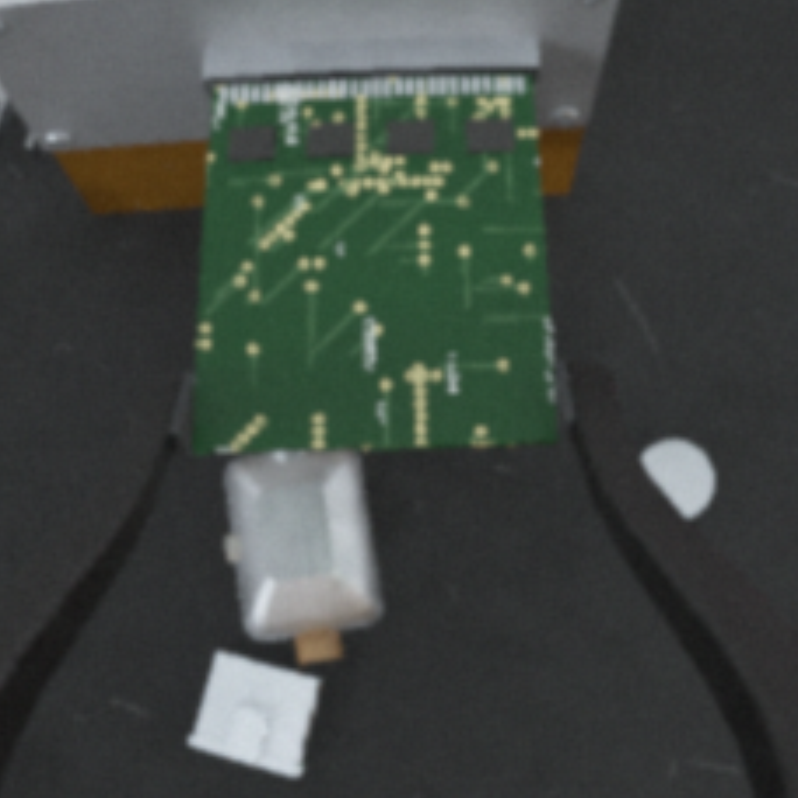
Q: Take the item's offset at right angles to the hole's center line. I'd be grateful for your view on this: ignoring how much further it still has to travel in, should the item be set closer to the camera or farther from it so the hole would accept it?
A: farther
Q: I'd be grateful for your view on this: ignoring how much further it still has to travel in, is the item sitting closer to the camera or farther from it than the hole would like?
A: closer
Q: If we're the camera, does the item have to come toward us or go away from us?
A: away from us
